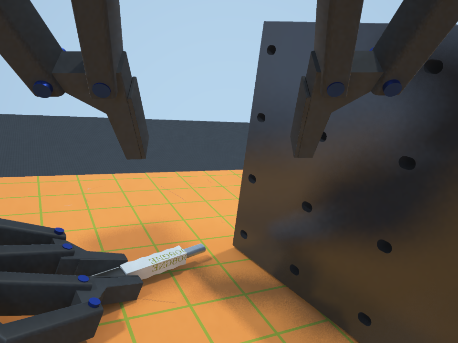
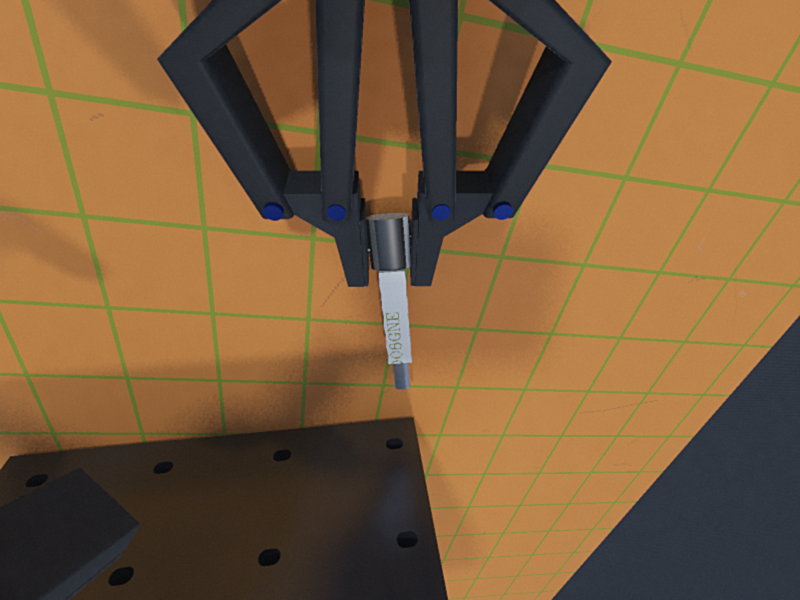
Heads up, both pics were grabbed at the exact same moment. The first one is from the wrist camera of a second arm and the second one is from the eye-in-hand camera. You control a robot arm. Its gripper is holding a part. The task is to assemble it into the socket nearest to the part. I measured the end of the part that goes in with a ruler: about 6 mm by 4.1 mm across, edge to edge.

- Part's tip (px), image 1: [202, 247]
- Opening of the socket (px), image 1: [243, 234]
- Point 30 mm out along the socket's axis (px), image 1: [202, 244]
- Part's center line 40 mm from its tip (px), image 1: [140, 269]
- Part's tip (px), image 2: [402, 385]
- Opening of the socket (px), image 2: [394, 443]
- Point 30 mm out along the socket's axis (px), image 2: [394, 390]
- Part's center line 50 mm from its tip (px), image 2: [391, 264]
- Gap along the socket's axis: 27.0 mm
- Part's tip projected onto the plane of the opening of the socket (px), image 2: [401, 432]
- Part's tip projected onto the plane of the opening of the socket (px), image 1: [239, 238]

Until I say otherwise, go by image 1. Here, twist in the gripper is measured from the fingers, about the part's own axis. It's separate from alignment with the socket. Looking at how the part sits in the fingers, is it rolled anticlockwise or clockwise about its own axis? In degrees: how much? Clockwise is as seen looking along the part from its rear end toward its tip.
0°

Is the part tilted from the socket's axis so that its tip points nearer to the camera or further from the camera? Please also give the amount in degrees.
Further, 2°

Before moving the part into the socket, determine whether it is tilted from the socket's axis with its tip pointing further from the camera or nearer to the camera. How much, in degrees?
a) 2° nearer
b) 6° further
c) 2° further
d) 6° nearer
c

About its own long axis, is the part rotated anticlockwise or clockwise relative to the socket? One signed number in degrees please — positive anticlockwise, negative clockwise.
-6

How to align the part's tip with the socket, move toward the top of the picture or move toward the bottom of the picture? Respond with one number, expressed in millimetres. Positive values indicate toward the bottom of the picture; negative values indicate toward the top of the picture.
-2.0

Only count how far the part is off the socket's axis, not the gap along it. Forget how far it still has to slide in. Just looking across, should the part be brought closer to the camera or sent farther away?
closer

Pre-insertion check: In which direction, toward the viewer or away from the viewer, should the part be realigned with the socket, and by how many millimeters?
Toward the viewer, 5.7 mm

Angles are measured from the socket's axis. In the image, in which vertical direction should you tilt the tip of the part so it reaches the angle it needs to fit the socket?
Down

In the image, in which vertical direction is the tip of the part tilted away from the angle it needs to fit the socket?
Up
